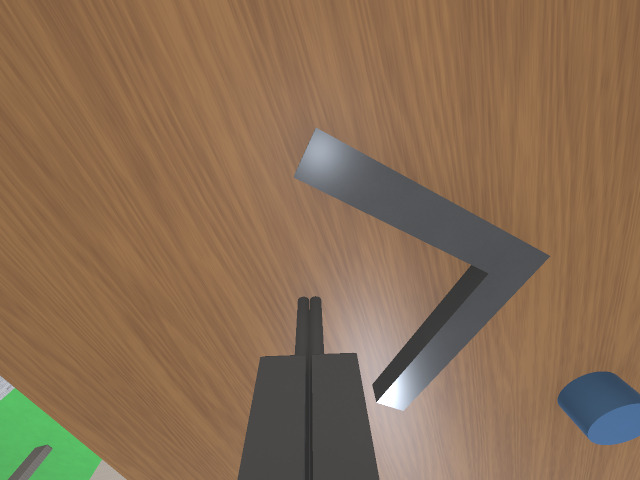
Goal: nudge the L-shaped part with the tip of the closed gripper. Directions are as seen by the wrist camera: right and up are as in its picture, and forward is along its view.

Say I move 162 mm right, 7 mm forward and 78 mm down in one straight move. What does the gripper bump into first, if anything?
Nothing

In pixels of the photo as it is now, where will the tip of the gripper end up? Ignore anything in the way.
[625, 450]
